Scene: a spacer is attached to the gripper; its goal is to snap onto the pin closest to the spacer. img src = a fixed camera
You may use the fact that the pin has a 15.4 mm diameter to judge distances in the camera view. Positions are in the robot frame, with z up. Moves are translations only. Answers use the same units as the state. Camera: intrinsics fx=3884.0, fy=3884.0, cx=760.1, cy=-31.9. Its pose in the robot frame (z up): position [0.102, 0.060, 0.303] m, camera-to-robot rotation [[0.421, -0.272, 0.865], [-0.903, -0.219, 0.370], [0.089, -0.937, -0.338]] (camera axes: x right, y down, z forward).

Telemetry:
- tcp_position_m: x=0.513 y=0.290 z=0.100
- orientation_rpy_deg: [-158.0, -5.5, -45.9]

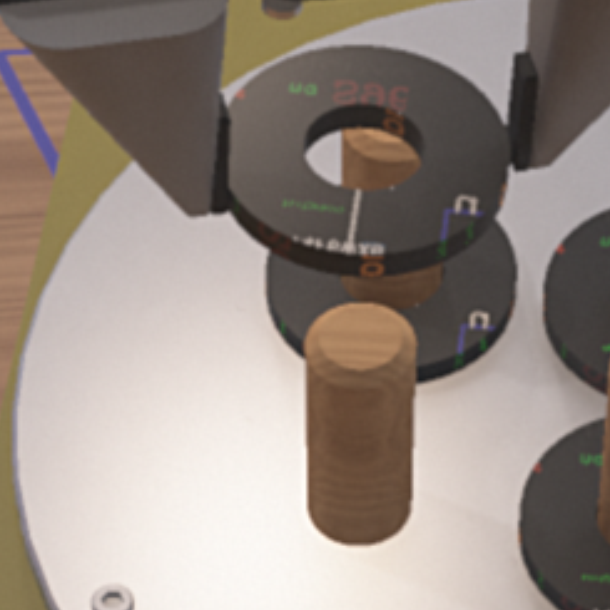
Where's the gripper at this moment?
x=0.513 y=0.290 z=0.100
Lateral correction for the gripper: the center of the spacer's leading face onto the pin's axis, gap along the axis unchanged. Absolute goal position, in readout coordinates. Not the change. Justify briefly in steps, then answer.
Now at x=0.513 y=0.290 z=0.100
Move by x=0.001 y=0.001 z=0.000
x: 0.513 + 0.001 = 0.514
y: 0.290 + 0.001 = 0.291
z: 0.100 + 0.000 = 0.100
So: x=0.514 y=0.291 z=0.100
